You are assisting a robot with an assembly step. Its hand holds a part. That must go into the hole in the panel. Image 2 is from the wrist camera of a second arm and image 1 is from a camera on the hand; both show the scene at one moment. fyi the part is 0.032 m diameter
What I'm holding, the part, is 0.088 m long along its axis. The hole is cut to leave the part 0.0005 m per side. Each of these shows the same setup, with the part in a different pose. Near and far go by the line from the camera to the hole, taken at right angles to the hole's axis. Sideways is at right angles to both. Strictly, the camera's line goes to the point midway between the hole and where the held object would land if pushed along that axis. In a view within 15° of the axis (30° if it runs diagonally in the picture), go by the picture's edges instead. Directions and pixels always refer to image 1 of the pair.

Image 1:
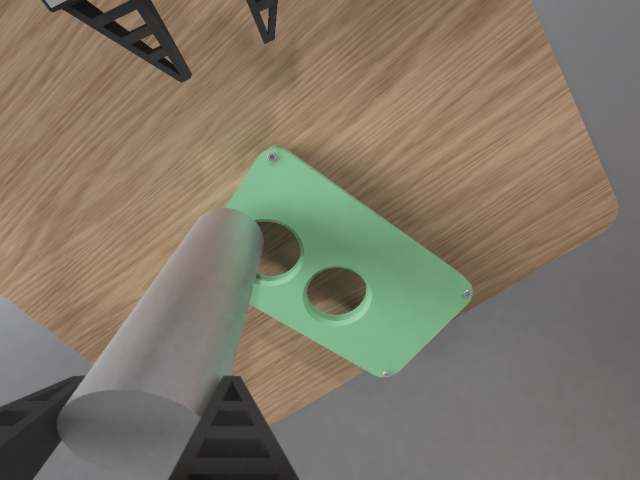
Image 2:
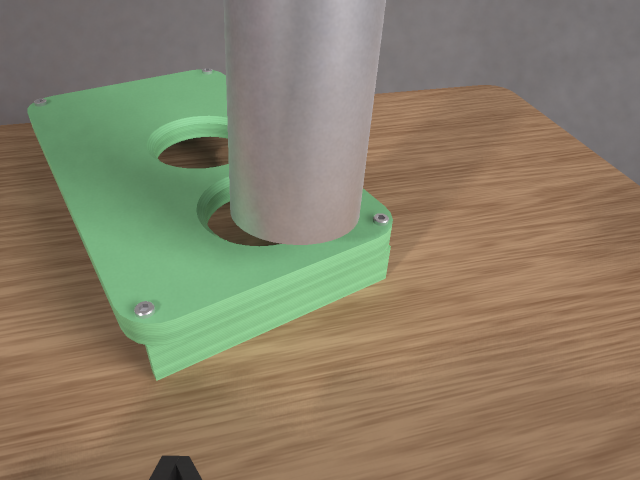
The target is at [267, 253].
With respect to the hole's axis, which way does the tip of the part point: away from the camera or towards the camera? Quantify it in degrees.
Towards, 6°
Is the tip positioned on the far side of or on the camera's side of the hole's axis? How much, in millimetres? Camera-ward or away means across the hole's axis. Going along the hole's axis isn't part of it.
Camera's side, 2.9 mm
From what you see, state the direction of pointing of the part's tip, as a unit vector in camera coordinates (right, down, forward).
[-0.03, -0.48, 0.88]

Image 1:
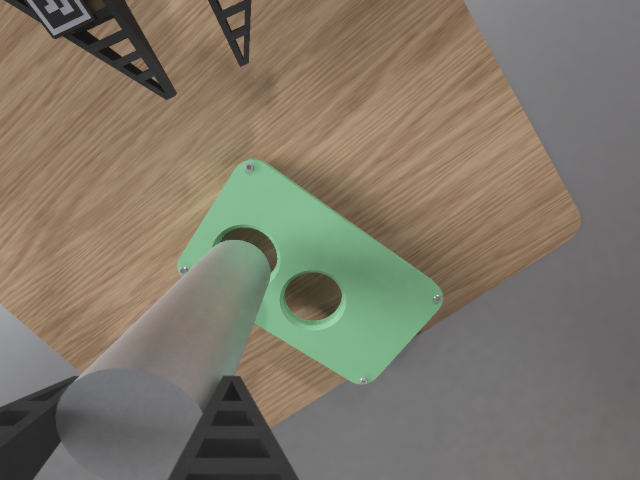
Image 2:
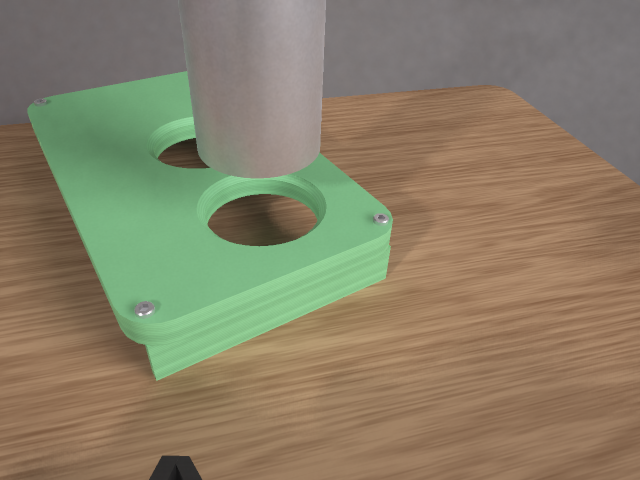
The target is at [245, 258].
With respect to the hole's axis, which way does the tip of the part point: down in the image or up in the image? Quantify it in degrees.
0°
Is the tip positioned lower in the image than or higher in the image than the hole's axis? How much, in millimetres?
0.0 mm
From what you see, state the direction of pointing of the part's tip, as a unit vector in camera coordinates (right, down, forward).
[0.00, -0.29, 0.96]
